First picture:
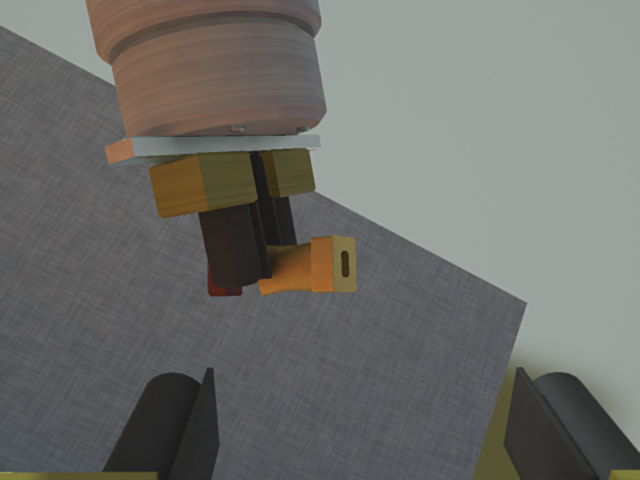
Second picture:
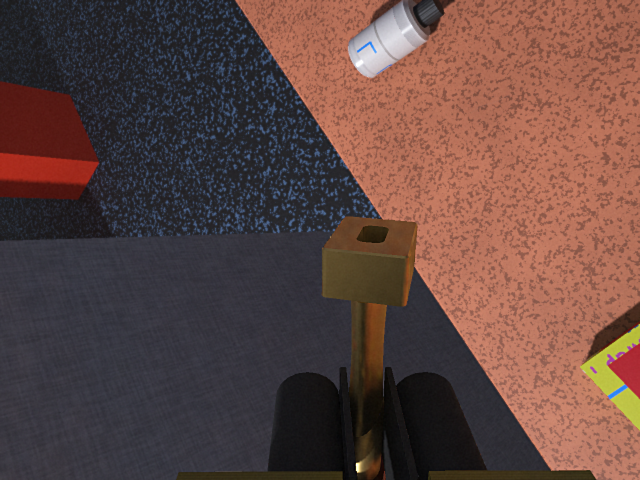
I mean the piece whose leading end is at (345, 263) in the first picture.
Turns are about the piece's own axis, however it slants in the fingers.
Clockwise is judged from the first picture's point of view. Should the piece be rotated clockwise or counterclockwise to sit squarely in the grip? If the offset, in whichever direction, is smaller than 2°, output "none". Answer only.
Counterclockwise
